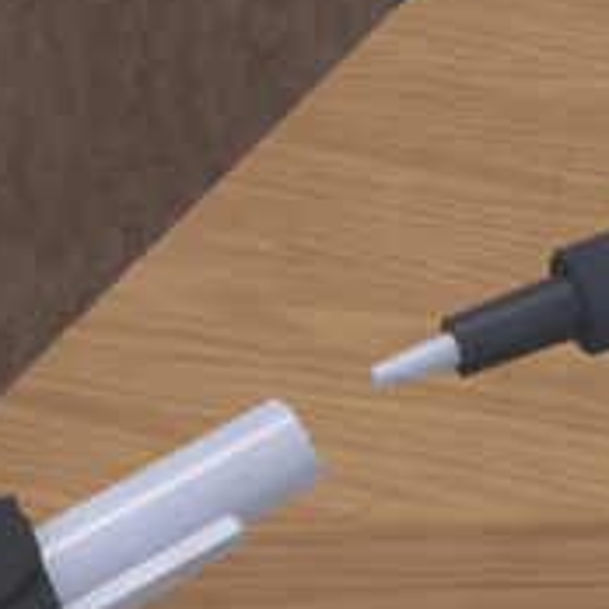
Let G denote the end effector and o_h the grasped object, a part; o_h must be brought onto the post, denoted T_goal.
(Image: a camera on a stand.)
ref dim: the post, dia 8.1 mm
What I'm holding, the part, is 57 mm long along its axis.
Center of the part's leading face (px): [297, 440]
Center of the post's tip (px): [373, 377]
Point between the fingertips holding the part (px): [46, 597]
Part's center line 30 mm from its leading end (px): [67, 568]
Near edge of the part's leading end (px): [308, 435]
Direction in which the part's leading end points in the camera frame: [0.82, -0.44, 0.37]
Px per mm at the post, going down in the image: 8.6
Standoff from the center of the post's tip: 11.1 mm
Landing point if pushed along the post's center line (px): [386, 407]
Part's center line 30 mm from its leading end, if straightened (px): [49, 533]

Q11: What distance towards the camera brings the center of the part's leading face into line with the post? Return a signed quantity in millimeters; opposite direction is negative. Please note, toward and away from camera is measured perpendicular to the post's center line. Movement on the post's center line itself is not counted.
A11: -1.2

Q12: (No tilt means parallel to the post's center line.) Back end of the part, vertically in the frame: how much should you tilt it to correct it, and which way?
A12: 8°, up

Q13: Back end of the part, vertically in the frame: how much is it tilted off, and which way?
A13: 8°, down
